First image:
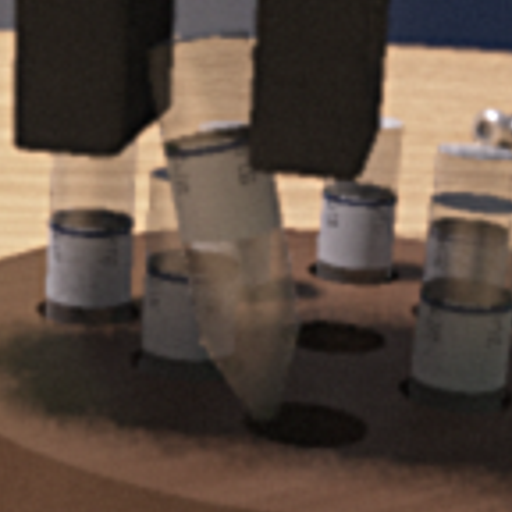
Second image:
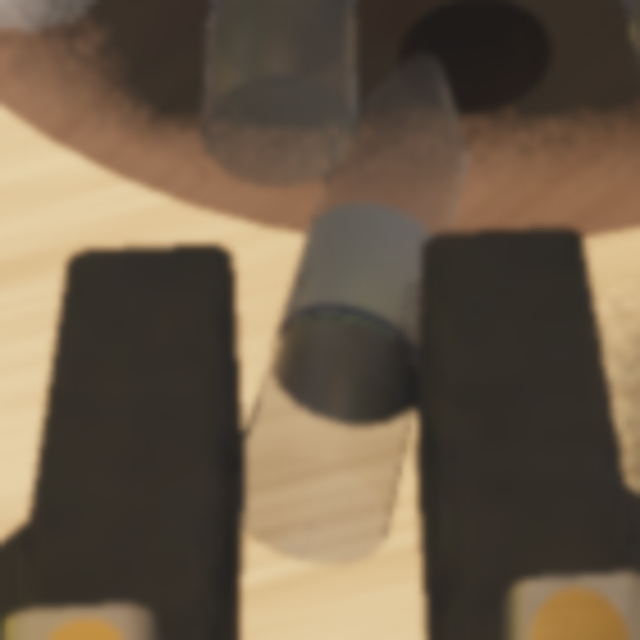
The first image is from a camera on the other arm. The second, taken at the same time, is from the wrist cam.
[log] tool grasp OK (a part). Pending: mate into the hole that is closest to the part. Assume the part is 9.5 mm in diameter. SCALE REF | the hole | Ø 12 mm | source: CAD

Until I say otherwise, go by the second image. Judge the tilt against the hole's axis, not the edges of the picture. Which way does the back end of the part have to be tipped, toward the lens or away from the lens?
Away from the lens
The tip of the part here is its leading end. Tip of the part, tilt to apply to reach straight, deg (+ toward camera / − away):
2.8°
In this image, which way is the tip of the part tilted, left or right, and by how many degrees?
Right, 13.9 degrees
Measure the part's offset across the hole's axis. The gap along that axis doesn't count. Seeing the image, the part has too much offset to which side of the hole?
The left
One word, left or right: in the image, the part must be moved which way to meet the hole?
right
